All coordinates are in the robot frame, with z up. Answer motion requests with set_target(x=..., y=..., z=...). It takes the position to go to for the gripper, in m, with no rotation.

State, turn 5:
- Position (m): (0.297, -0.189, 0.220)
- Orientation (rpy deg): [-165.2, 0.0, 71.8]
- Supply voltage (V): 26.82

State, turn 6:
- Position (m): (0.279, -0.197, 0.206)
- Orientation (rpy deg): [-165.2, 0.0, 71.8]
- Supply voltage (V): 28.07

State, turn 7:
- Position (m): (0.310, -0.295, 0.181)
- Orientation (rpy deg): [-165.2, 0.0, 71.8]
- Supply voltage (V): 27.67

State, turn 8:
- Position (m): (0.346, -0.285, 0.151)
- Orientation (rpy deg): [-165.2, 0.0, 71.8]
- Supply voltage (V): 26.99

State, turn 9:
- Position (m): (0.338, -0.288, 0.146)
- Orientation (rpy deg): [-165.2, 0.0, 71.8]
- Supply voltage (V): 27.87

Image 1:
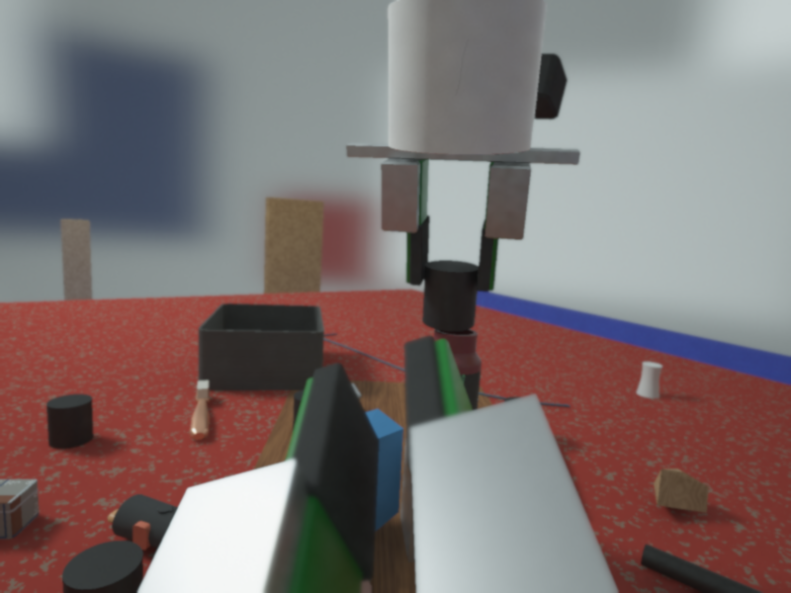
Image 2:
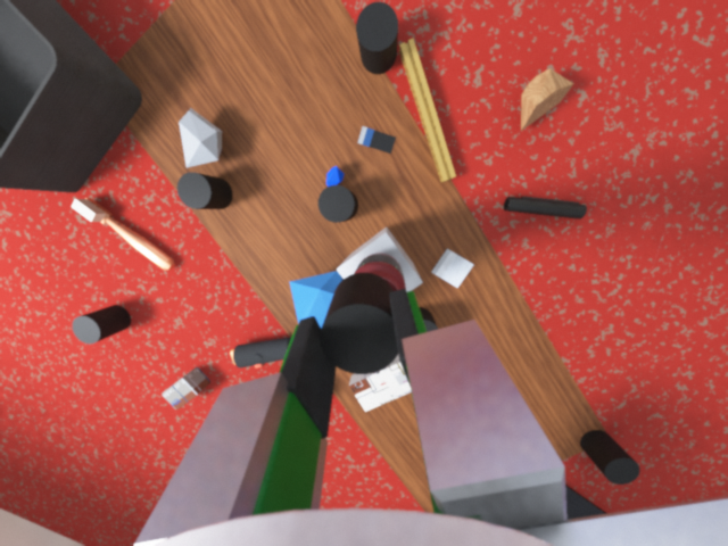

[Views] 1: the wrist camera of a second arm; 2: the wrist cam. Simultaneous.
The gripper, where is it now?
(0.338, -0.288, 0.146)
